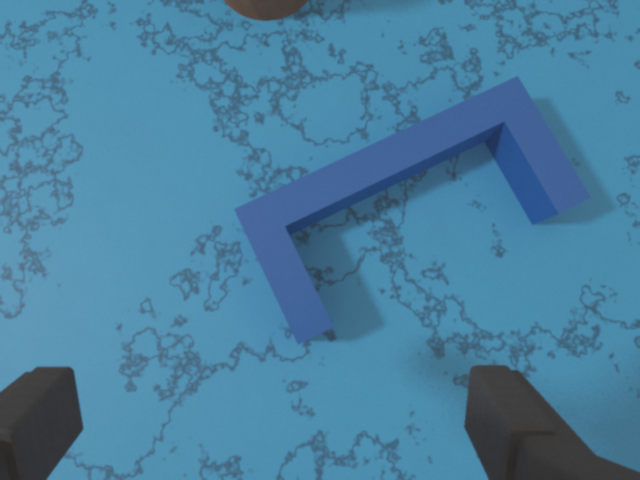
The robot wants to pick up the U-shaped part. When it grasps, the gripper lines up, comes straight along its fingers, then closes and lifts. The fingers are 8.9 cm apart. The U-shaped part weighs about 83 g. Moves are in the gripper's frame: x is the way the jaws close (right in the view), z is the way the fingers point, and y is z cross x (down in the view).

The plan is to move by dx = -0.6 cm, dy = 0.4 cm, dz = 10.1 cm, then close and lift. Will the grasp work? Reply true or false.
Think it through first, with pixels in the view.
Open fingertips: [181, 269] and [380, 269]
Their height above the table: 1.0 cm
Way in: clear.
The fingers overlap it by 1.9 cm from their tips.
Width at the pads: 2.7 cm
Once gripped, the pads press on it head-on.
Weight: about 83 g
Center of mass: [396, 189]
The pads can hold that.
Answer: true

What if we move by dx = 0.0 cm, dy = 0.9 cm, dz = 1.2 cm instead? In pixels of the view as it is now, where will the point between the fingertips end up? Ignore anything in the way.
[278, 398]

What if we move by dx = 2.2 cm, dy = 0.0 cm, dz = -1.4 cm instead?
[378, 439]

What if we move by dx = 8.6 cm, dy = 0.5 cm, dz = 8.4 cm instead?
[501, 285]
